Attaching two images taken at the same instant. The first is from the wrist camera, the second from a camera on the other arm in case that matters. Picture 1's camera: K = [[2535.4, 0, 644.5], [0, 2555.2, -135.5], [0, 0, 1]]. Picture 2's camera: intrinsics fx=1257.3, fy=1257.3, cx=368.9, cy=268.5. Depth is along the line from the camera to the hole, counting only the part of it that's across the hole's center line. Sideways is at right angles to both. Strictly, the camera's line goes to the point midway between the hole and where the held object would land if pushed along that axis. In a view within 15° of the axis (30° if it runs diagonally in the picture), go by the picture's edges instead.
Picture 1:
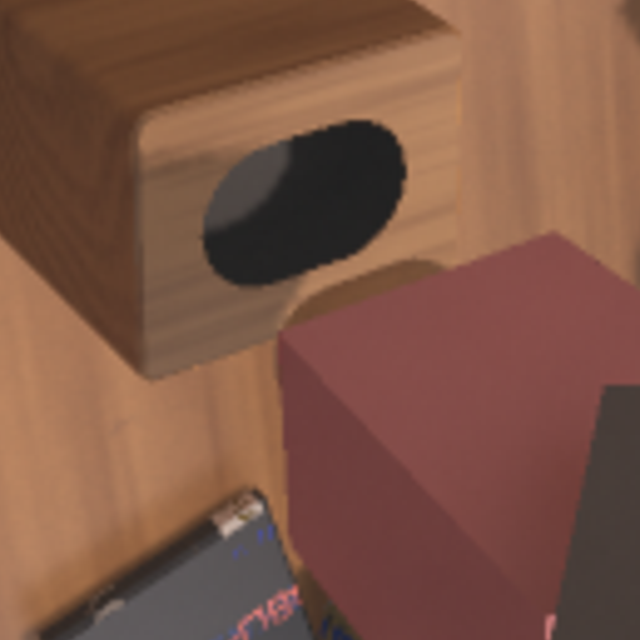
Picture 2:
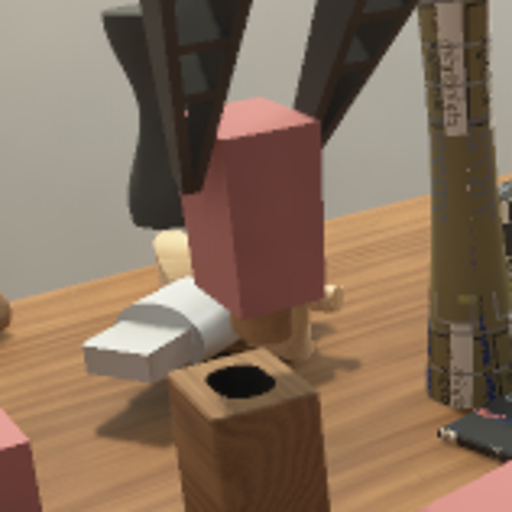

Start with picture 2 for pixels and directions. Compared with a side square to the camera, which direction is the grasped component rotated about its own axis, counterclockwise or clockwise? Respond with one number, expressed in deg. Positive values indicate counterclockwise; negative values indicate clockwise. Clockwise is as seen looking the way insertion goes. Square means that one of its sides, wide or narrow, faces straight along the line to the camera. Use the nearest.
+23.7
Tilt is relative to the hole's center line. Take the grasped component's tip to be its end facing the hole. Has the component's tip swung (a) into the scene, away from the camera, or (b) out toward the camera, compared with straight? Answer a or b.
a
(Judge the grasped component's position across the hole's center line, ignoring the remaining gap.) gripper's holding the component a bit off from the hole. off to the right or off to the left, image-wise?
to the right
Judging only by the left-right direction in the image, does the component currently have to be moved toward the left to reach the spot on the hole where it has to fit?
Yes
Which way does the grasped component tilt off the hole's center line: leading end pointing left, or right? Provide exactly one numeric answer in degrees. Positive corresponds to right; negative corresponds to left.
-0.9
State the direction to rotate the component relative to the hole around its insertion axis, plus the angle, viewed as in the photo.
clockwise, 2.9°
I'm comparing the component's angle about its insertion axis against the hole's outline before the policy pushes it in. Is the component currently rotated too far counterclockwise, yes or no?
Yes.
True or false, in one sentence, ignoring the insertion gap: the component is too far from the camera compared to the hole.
True, it is too far from the camera.
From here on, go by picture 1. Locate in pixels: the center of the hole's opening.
(307, 203)
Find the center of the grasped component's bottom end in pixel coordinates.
(364, 328)
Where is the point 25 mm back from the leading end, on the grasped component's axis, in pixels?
(565, 521)
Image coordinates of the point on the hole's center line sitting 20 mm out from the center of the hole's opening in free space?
(466, 333)
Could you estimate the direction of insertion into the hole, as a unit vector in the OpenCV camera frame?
[-0.62, -0.33, 0.71]
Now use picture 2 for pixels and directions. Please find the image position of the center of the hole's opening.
(240, 381)
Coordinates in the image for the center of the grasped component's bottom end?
(262, 331)
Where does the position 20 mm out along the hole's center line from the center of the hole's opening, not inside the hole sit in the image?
(228, 280)
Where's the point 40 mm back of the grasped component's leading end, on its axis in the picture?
(243, 121)
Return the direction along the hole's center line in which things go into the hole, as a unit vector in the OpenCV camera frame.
[0.08, 0.95, 0.32]
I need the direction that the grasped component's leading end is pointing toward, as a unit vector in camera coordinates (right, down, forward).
[0.06, 0.93, 0.36]
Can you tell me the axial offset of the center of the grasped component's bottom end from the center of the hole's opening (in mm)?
9.0 mm
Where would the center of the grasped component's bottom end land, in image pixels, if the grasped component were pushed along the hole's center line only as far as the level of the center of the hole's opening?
(267, 375)
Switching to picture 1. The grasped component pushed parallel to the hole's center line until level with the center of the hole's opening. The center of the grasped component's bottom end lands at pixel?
(297, 270)
